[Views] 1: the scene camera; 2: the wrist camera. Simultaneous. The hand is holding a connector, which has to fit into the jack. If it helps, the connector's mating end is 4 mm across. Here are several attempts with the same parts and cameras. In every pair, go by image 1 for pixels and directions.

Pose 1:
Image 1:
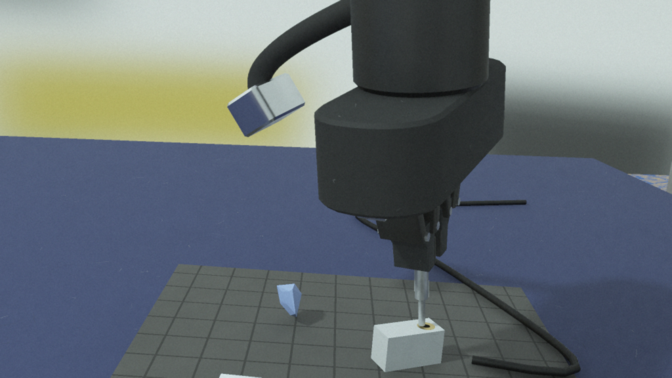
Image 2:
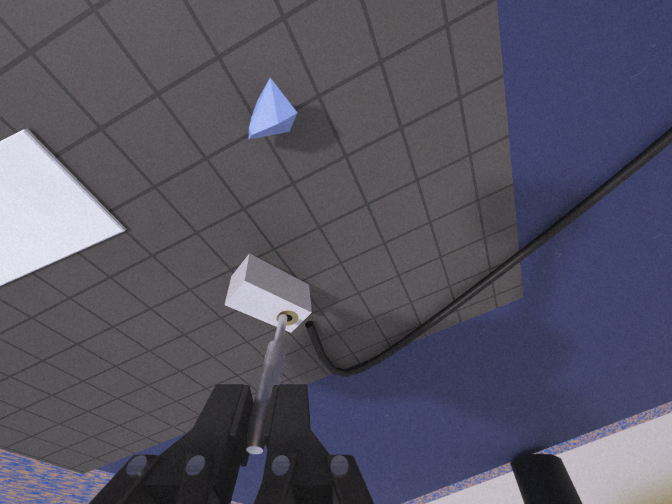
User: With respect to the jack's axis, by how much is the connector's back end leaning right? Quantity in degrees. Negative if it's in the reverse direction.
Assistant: -5.6

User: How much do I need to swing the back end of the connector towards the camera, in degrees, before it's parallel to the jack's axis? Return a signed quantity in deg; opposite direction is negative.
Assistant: -6.6

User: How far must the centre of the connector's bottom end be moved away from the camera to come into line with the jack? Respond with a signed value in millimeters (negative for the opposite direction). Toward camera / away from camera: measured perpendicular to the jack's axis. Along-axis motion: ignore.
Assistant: 1.0
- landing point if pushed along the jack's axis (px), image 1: [421, 326]

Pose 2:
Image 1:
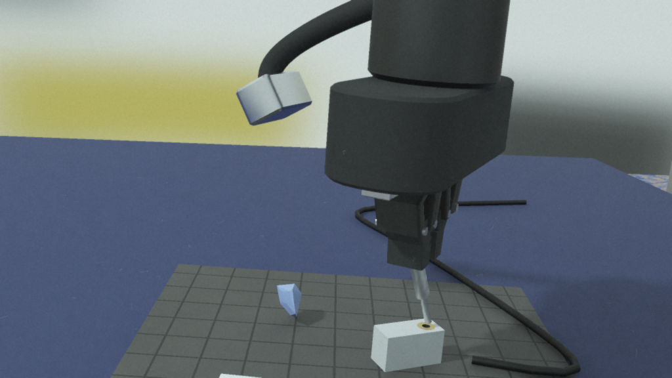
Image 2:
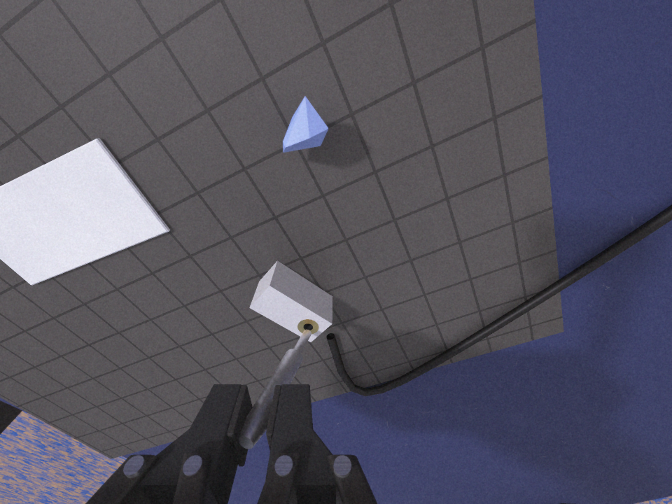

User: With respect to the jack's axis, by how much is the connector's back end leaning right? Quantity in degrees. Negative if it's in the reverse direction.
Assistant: -14.7

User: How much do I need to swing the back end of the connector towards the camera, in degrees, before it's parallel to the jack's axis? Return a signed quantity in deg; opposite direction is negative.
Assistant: -10.4

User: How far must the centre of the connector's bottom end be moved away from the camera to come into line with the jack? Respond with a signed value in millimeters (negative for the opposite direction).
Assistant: 0.3
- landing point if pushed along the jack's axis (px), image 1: [428, 326]

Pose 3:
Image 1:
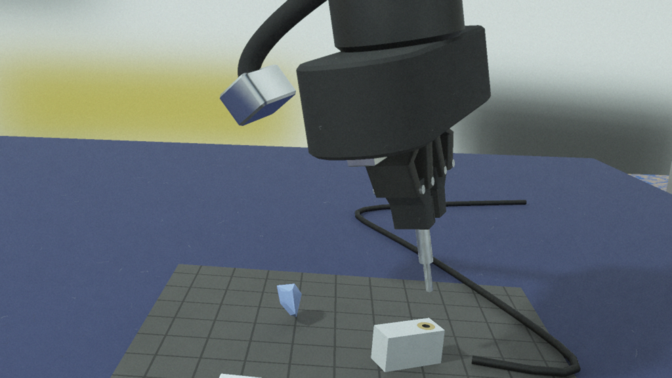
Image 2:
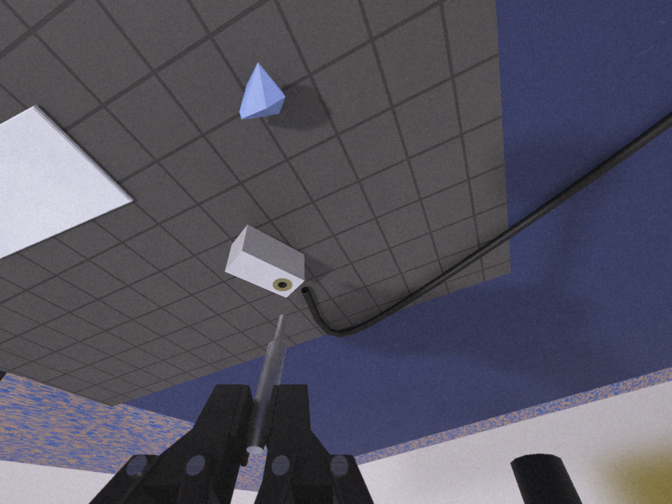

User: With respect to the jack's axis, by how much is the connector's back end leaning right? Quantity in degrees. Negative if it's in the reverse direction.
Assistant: -12.0

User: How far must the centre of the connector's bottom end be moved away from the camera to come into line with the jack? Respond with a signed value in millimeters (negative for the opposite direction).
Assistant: -1.5
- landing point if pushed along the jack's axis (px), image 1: [426, 325]

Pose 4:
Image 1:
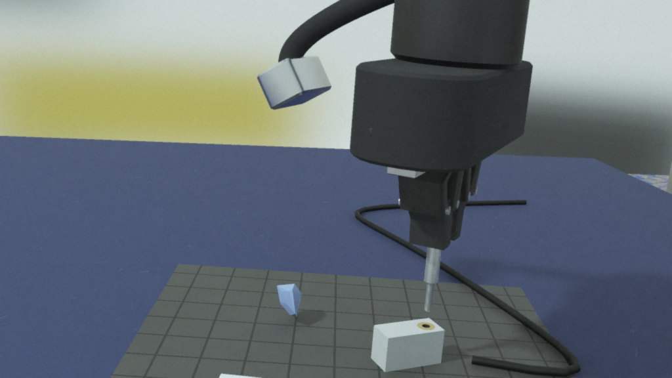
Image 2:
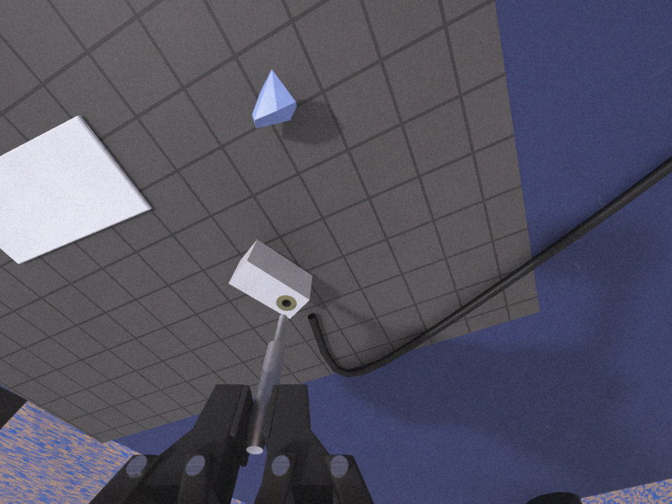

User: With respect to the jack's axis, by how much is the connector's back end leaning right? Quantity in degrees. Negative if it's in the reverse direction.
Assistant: 0.0

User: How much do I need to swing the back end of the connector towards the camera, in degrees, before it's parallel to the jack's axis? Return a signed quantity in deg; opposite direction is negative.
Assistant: 0.0

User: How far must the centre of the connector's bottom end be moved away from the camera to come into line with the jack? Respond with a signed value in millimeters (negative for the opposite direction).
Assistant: 0.0
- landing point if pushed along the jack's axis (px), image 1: [426, 326]
